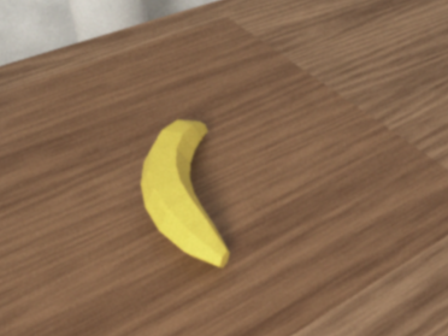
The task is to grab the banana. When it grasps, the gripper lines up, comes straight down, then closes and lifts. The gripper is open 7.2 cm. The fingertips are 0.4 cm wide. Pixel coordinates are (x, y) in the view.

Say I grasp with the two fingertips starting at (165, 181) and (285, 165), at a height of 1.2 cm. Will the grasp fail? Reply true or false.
true
